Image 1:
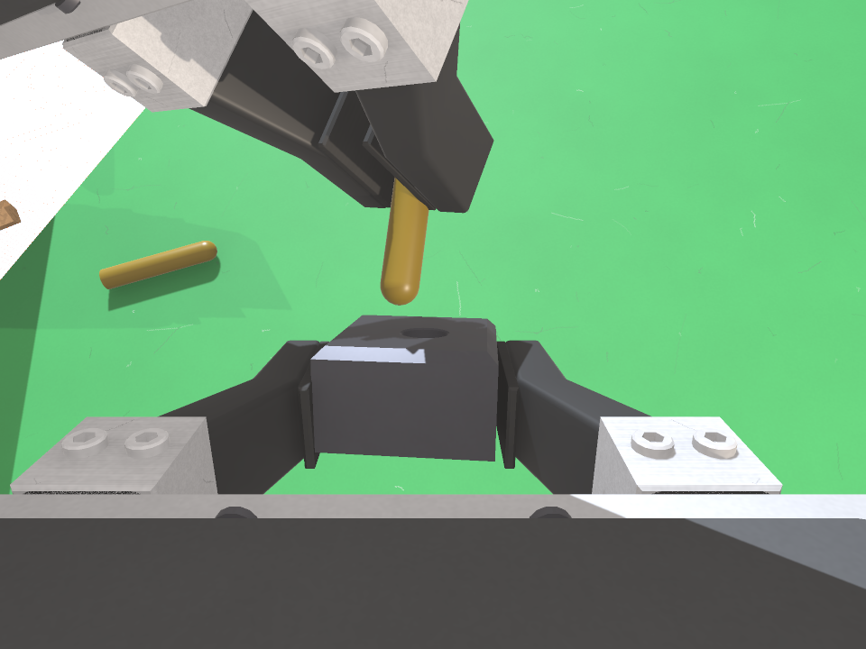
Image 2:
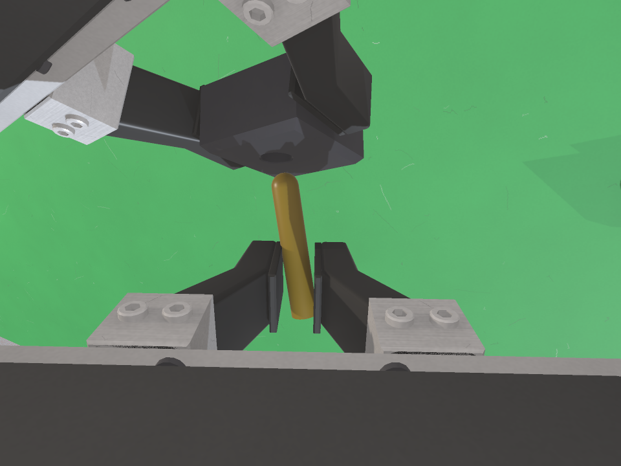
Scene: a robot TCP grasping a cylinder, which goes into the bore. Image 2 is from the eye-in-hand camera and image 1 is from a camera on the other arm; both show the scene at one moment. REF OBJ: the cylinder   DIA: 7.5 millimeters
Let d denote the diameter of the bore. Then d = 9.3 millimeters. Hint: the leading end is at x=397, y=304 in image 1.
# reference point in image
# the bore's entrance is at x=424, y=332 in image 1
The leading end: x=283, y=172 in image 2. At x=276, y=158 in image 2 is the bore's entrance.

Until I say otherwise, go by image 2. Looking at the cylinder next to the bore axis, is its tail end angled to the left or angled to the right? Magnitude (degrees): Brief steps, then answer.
Leading end at x=283, y=172
30 mm back along its center line: x=298, y=277
If it were straight, that would be at x=283, y=283
The difference has a component of 16.5 px to the right
At about 3.65 px/mm, that's 16.5 / 3.65 = 4.5 mm
Its tail end leans asin(4.5 / 30) = 9° that way, so its leading end points to the left
=> 9° right
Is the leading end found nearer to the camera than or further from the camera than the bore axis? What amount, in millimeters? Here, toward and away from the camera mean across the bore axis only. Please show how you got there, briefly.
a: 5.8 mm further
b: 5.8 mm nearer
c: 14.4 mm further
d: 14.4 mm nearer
Image 2: leading end at x=283, y=172, bore at x=276, y=158
Image 1: leading end at x=397, y=304, bore at x=424, y=332
Let g be the gap along the axis, d the offset away from image 2's camera, and s the offset to the right in image 2
s ≈ 1.9 mm
In image 2 it looks 3.9 mm out along the axis: 0.95 g + 0.32 d = 3.9
In image 1 it looks -5.3 mm across the axis (right is positive): 0.68 d - 0.73 s = -5.3
Solving: g = 6.0 mm, d = -5.8 mm
=> b
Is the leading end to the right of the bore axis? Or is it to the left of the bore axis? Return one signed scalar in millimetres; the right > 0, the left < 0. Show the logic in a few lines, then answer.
Leading end at x=283, y=172, bore at x=276, y=158
Gap along the axis ≈ 6.0 mm
Pushed straight in, it lands at x=283, y=151
Its miss has a component of 6.7 px to the right
Scale that way ≈ 3.56 px/mm
Offset = 6.7 / 3.56 = 1.9 mm
=> 1.9
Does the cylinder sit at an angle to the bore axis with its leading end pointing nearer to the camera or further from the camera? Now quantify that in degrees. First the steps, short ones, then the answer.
If it were straight, the cylinder would be seen about 73° from end-on
It's seen about 92° from end-on
Its tail end leans 92 - 73 = 19° further from the camera, so its leading end points nearer to the camera
=> 19° nearer
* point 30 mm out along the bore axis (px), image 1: x=426, y=176
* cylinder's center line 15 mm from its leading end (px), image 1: x=407, y=229
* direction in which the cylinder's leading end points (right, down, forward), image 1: [-0.12, 0.98, -0.15]
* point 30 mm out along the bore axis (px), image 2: x=276, y=262
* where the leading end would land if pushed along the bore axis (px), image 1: x=397, y=335
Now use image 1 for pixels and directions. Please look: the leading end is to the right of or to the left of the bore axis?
left
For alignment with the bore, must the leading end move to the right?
yes
